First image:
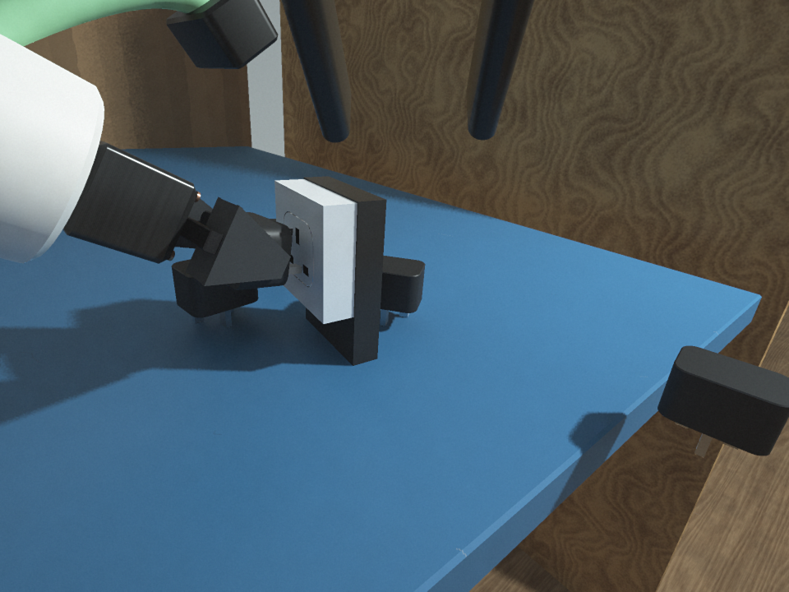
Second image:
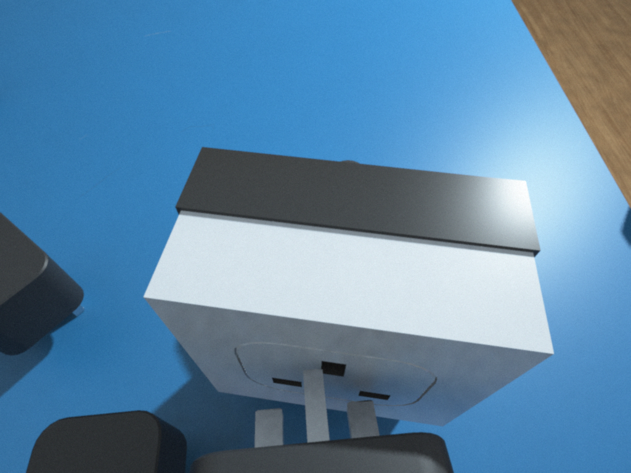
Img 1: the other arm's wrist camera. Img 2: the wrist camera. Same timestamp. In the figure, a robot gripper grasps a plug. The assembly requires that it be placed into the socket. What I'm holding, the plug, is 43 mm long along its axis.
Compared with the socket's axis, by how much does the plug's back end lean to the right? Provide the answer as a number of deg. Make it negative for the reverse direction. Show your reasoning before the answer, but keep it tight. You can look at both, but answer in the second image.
Tip at (313, 391)
10 mm back along its center line: (317, 438)
If it were straight, that would be at (307, 440)
The difference has a component of 10.4 px to the right
At about 4.75 px/mm, that's 10.4 / 4.75 = 2.2 mm
Its back end leans asin(2.2 / 10) = 13° that way, so its tip points to the left
So: 13
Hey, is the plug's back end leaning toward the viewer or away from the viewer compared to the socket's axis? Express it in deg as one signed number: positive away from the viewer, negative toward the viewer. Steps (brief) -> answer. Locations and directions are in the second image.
If it were straight, the plug would be seen about 77° from end-on
It's seen about 67° from end-on
Its back end leans 77 - 67 = 10° toward the viewer, so its tip points away from the viewer
So: -10
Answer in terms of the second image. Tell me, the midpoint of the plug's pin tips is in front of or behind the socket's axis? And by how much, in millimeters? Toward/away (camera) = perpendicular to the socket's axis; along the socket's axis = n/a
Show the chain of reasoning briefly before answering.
The second image: tip at (313, 391), socket at (331, 378)
The first image: tip at (289, 247), socket at (297, 248)
Let g be the gap along the axis, d the offset away from the second image's camera, and s the offset to the right in the second image
s ≈ -3.7 mm
In the second image it looks 3.2 mm out along the axis: 0.97 g + 0.26 d + 0.01 s = 3.2
In the first image it looks -1.4 mm across the axis (down is positive): 0.94 d + 0.35 s = -1.4
Solving: g = 3.4 mm, d = -0.1 mm
So: In front, 0.1 mm
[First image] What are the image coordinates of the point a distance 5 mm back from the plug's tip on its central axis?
(282, 247)
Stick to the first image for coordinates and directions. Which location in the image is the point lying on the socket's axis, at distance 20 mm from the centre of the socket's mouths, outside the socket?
(263, 253)
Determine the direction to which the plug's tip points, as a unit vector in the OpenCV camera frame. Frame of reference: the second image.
[-0.08, -0.71, 0.70]
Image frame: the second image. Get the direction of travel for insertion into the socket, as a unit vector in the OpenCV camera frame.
[0.14, -0.81, 0.57]
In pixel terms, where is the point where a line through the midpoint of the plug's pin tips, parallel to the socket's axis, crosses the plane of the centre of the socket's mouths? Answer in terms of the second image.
(315, 376)
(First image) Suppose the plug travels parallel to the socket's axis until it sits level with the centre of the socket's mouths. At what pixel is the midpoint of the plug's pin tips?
(295, 246)
